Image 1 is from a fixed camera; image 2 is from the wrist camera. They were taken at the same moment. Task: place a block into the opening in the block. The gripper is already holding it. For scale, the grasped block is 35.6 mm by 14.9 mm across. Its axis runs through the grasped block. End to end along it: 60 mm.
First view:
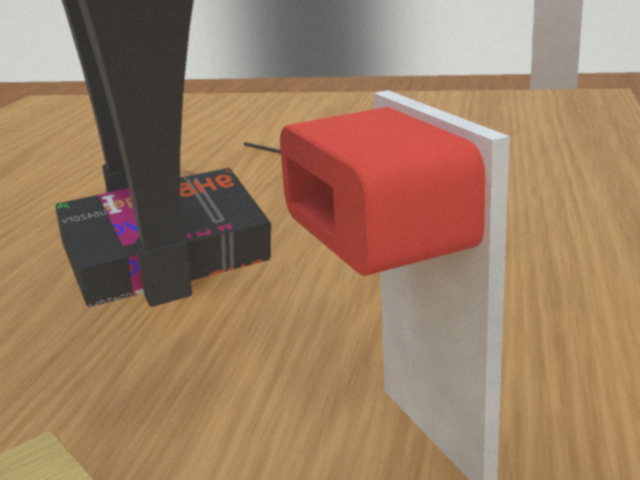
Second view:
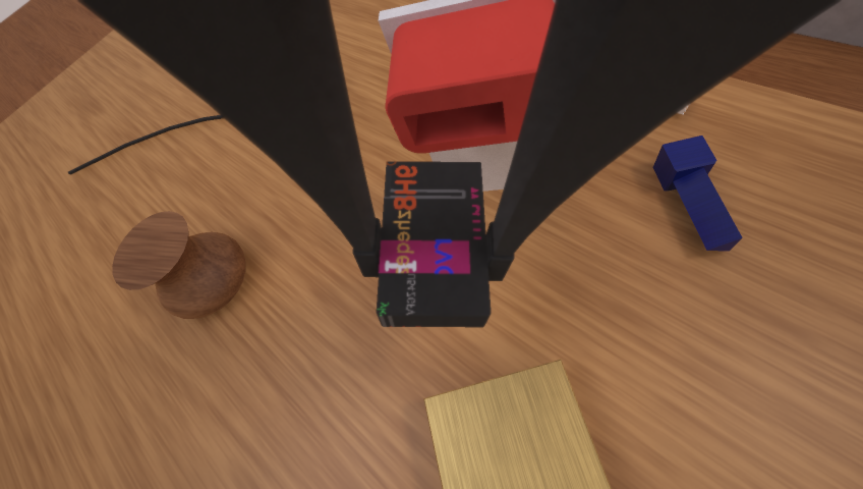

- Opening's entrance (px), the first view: (309, 195)
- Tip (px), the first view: (250, 211)
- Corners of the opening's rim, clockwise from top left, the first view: (286, 155), (332, 187), (336, 240), (290, 203)
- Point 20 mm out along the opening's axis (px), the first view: (252, 208)
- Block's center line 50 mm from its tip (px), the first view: (101, 246)
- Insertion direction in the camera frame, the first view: [0.91, -0.22, 0.35]
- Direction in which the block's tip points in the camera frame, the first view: [0.89, -0.23, 0.38]
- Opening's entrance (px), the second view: (455, 125)
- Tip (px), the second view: (433, 172)
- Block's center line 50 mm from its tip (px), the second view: (433, 293)
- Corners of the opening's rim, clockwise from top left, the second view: (403, 116), (502, 101), (506, 133), (415, 146)
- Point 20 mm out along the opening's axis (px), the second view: (455, 166)
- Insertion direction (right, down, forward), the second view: [0.04, -0.90, 0.44]
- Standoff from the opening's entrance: 17.8 mm
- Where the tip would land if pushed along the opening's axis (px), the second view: (435, 137)
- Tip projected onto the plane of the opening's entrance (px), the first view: (299, 201)
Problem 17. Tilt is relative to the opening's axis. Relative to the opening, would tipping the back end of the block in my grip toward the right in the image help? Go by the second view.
No
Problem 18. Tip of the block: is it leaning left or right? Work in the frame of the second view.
Left.
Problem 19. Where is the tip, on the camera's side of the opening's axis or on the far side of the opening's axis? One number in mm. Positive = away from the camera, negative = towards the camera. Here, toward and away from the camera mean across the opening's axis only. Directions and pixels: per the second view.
7.0
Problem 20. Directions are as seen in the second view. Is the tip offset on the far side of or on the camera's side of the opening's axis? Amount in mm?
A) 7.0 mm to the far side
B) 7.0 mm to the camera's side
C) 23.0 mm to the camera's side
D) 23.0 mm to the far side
A
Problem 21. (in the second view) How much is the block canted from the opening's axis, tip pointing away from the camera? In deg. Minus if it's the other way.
0
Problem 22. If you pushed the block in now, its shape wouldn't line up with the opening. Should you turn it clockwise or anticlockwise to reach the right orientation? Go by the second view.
Turn it anticlockwise.
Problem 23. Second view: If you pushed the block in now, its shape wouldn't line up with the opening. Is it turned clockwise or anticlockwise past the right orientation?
It's turned clockwise past it.
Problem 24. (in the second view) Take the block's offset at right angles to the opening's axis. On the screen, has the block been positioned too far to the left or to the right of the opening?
It has been positioned too far to the left.
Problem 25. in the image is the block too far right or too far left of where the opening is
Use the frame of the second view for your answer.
too far left
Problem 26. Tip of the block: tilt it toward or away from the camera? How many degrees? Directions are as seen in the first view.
Toward, 2°
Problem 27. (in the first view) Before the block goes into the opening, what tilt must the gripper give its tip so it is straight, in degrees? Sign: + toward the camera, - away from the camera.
+2°
